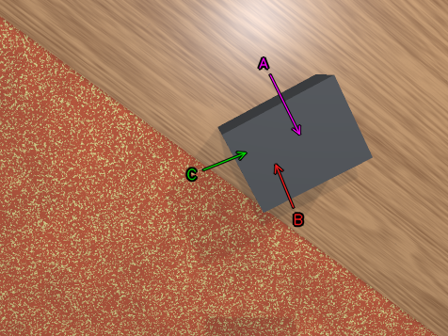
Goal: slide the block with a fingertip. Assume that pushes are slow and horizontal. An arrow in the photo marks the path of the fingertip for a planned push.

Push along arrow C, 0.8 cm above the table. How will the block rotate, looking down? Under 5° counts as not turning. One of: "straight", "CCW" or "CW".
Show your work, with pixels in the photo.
The push goes from (203, 170) to (245, 153).
In the photo, it goes mostly right.
The center of mass is at (290, 141). Projected to the push's height, it's at (286, 138).
The push's line passes through the center of mass.
Pushing right, through the center of mass, slides it with almost no turn.
Answer: straight
